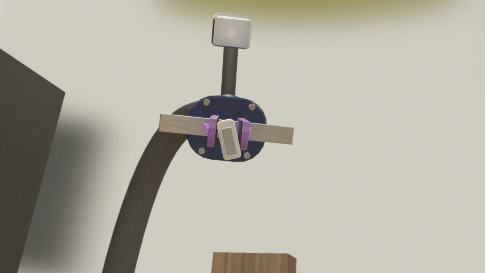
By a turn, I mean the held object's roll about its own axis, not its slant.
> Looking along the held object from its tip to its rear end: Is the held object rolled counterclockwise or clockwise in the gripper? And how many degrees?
18° counterclockwise
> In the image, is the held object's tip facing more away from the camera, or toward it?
toward
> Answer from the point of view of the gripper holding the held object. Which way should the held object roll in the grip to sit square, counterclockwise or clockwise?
counterclockwise
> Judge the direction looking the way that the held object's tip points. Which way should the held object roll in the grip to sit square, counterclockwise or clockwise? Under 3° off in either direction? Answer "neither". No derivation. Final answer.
counterclockwise
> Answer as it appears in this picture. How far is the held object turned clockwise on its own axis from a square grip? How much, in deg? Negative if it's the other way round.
-18
